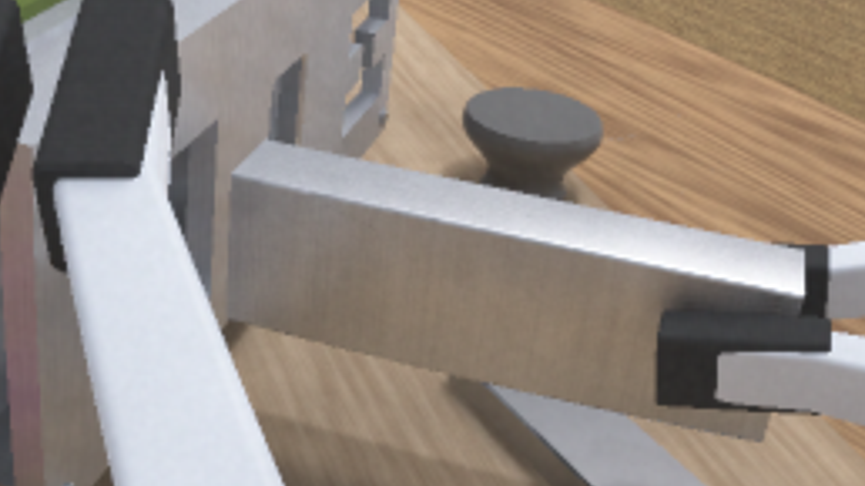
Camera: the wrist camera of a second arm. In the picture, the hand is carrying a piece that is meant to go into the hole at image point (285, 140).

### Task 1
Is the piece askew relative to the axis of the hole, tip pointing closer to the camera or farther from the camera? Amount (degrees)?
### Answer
0°
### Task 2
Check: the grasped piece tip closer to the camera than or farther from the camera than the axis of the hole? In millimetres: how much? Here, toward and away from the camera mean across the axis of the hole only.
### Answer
Can't tell exactly from this view: somewhere between 38.0 mm closer and 28.0 mm closer. I'd look again from closer, or from another side.
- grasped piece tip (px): (246, 229)
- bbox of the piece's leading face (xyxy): [225, 137, 267, 321]
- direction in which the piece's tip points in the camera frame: [-0.95, -0.19, 0.27]
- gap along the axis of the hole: 7.5 mm
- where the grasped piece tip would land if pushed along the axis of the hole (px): (209, 220)
